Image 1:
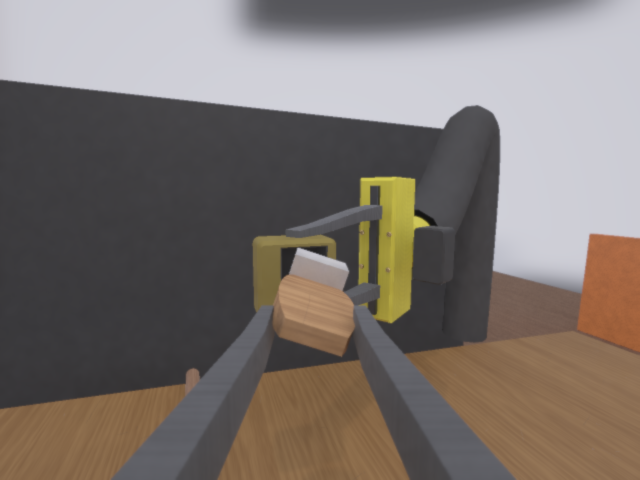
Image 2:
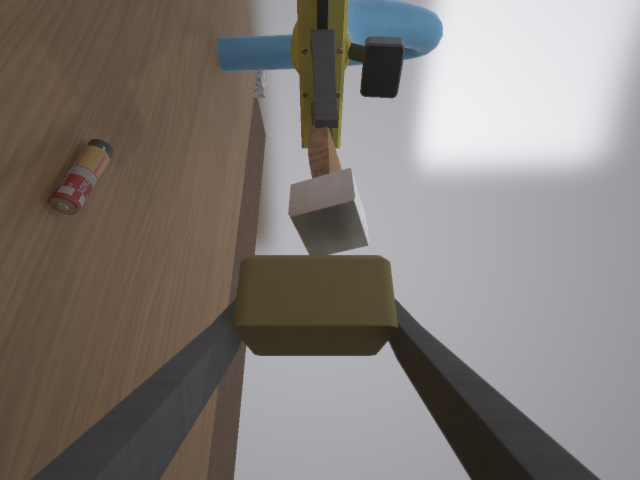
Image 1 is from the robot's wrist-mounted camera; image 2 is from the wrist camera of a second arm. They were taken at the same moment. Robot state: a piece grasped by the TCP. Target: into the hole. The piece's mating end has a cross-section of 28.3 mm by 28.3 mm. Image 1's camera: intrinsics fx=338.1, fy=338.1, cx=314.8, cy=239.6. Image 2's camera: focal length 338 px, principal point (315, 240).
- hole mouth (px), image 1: (304, 270)
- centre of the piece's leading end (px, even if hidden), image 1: (313, 278)
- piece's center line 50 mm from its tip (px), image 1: (313, 307)
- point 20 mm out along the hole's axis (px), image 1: (313, 277)
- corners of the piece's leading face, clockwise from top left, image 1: (298, 248), (343, 263), (328, 306), (284, 292)
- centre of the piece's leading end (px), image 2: (331, 231)
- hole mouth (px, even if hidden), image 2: (332, 276)
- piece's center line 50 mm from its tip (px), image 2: (327, 167)
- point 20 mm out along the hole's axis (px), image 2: (331, 233)
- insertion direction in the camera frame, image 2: [0.00, 0.88, -0.48]
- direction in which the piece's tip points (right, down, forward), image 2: [0.00, 0.70, -0.71]
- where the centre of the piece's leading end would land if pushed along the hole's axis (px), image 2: (332, 276)
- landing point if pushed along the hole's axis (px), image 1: (304, 270)
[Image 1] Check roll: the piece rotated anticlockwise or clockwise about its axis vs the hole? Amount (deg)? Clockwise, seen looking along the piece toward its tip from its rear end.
clockwise, 18°
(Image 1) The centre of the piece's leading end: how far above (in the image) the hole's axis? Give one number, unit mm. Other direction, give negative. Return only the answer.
0.0
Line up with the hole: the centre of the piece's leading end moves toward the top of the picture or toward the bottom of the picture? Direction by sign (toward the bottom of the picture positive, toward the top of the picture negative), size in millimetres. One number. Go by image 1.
0.0
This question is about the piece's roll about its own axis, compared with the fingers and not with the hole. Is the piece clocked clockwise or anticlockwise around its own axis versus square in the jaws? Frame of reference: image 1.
clockwise
